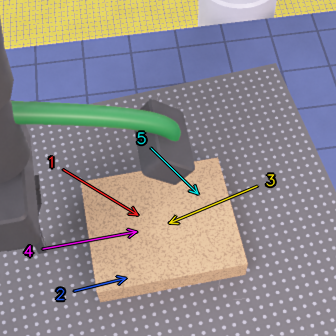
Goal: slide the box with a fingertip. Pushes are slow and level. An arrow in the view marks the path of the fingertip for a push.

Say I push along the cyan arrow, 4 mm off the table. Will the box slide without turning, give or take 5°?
No
